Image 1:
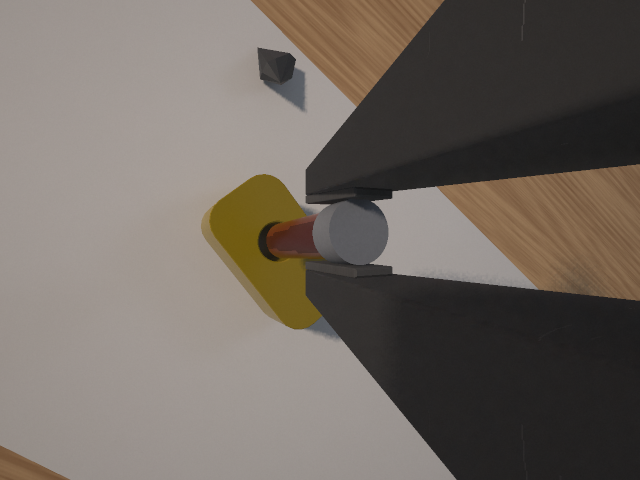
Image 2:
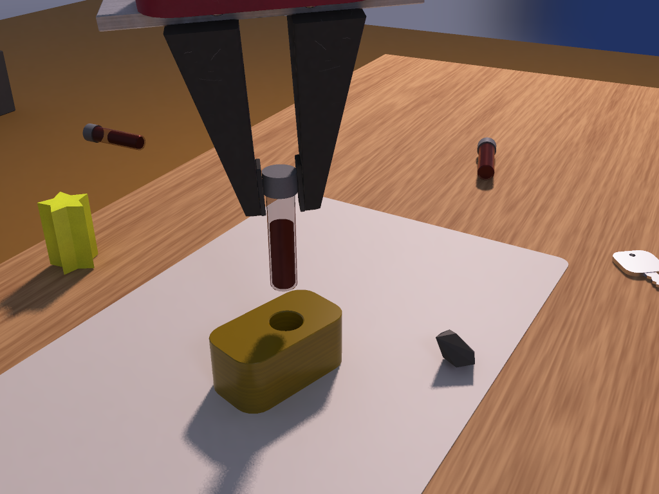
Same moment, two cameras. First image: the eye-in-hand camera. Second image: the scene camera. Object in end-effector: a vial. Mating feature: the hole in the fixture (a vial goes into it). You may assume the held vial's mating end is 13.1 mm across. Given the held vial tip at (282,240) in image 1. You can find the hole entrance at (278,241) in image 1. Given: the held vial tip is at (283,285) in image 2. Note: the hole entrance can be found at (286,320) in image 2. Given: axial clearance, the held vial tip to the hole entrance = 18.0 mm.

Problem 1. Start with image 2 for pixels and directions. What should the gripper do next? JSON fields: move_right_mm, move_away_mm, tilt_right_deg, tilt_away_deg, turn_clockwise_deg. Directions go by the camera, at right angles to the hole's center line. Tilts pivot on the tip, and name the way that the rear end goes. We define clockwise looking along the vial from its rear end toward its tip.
{"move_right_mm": 0.4, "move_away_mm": -3.8, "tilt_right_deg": 0, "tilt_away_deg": 0, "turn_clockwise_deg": 0}
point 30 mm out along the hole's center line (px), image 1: (303,238)
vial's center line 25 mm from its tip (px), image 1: (306,237)
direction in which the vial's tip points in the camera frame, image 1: [-0.39, 0.06, 0.92]
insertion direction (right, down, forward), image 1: [-0.39, 0.06, 0.92]
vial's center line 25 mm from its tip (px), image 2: (282,239)
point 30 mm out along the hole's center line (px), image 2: (284,267)
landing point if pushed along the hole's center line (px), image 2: (285,316)
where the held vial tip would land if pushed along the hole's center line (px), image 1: (269,242)
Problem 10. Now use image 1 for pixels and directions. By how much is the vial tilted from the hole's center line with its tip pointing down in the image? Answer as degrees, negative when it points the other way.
0
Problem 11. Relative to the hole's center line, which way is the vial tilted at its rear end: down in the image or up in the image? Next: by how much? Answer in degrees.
0°
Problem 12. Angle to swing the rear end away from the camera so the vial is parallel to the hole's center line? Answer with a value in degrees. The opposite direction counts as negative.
0
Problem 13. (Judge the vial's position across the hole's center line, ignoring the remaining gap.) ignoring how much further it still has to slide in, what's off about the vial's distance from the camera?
it's too close
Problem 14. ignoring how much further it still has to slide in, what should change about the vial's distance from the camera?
make it farther
